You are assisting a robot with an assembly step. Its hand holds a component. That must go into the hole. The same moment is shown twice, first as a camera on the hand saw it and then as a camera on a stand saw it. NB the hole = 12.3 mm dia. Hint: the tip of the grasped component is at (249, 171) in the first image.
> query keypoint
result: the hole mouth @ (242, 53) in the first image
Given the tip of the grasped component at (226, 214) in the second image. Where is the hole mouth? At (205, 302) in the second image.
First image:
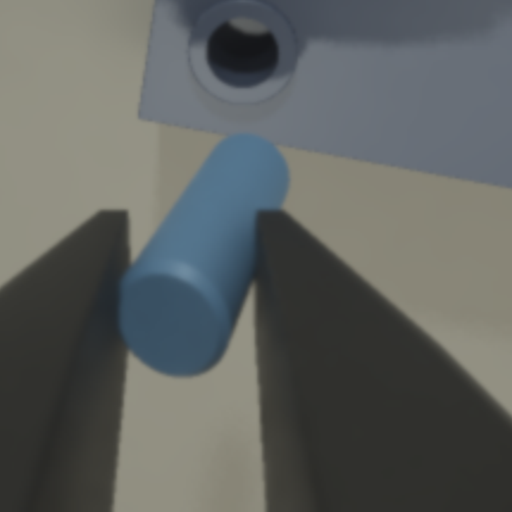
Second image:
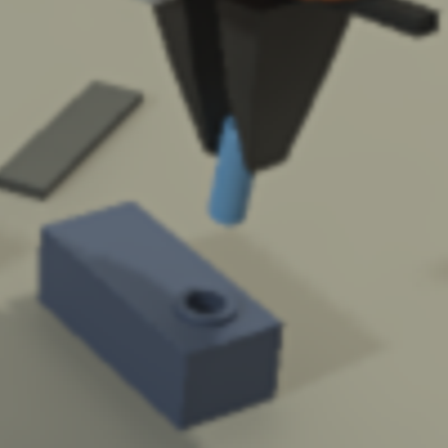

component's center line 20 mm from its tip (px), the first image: (208, 248)
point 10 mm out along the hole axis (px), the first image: (239, 75)
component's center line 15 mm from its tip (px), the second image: (234, 175)
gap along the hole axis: 26 mm
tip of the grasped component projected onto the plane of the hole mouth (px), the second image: (219, 290)
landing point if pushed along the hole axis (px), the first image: (254, 96)
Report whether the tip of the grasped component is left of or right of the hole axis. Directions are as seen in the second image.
right
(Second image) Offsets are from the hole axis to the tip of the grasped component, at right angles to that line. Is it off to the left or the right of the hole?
right
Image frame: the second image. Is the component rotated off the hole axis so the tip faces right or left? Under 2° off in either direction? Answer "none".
left
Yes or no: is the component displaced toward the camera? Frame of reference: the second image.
No
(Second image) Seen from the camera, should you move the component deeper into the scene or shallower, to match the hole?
Shallower
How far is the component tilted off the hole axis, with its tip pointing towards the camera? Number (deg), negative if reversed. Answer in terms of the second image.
-10
